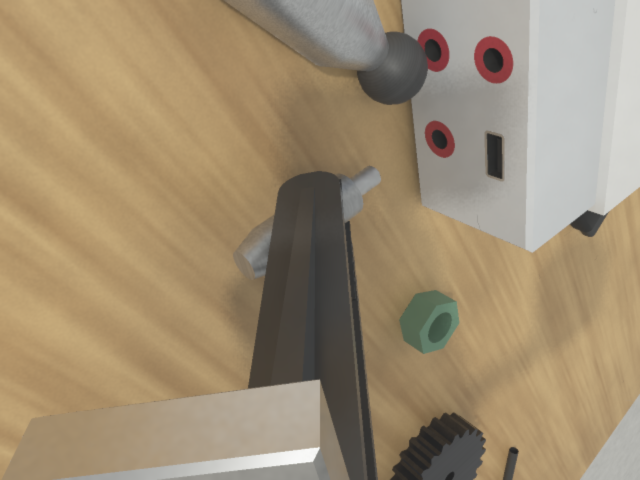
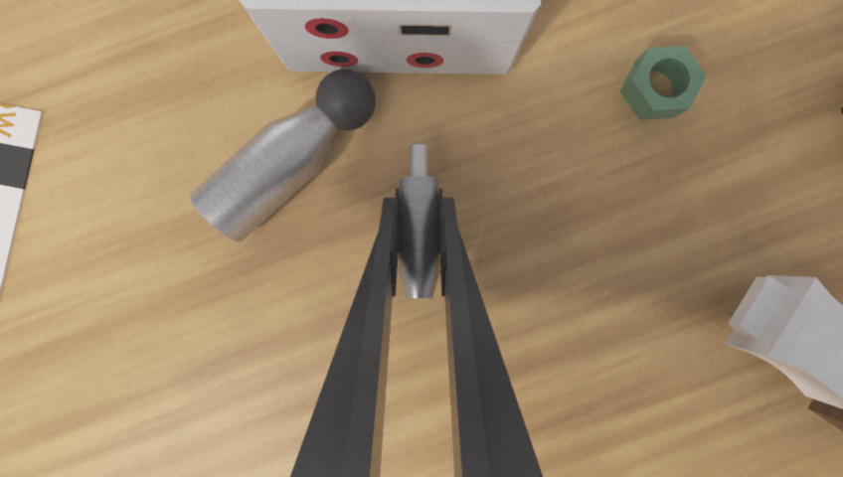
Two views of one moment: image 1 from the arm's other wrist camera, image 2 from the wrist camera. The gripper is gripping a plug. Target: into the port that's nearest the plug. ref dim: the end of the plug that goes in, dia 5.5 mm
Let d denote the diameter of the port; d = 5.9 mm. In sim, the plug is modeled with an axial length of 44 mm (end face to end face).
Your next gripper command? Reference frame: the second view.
Swing the plug's rear end 6 degrees further from the camera, pivoting on its tip. Move the plug 1.4 mm to the right and 0.7 mm further from the camera. Then guide it straight in.
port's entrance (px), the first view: (439, 139)
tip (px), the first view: (374, 173)
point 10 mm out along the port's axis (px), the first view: (414, 153)
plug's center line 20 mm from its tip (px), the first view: (320, 211)
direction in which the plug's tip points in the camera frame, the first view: [0.70, -0.52, 0.49]
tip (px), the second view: (418, 144)
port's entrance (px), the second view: (425, 60)
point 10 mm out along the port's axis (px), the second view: (424, 93)
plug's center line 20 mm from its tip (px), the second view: (418, 211)
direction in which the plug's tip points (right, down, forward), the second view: [0.00, -0.99, 0.15]
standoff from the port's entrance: 25.3 mm
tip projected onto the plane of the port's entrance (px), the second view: (420, 59)
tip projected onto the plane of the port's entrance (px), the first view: (441, 135)

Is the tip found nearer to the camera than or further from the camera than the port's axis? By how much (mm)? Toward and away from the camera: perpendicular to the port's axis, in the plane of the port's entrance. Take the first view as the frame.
1.4 mm nearer
